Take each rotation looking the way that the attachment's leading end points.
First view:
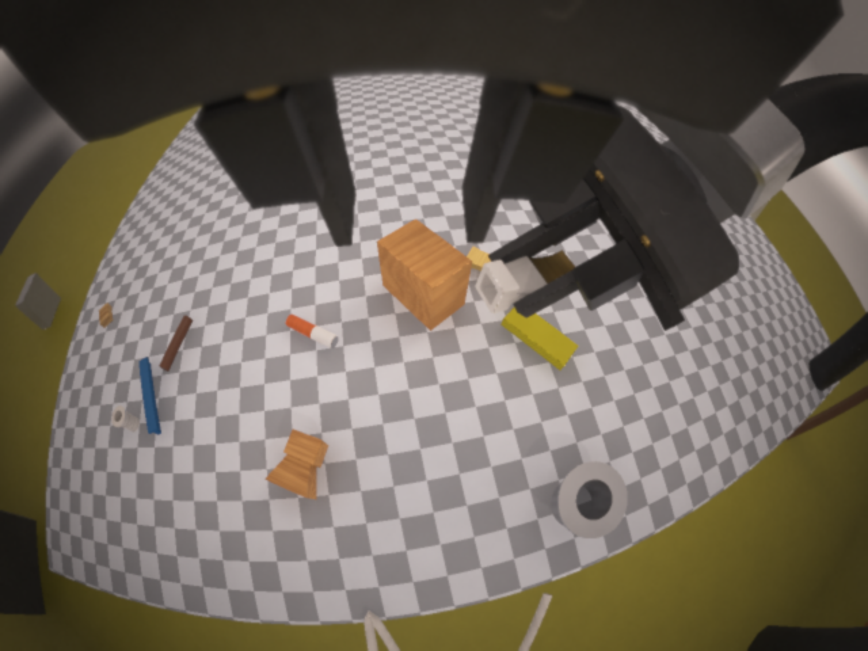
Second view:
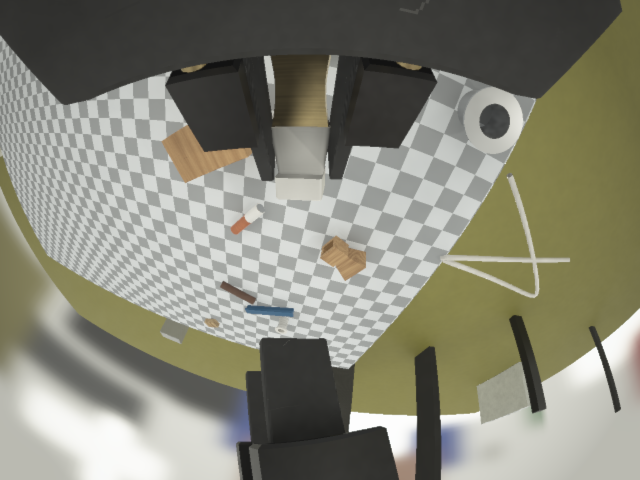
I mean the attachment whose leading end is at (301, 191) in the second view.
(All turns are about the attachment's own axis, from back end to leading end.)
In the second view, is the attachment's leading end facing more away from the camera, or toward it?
Away

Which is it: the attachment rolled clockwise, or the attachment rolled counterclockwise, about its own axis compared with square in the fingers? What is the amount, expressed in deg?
10 degrees clockwise

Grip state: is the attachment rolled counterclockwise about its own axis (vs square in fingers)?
No
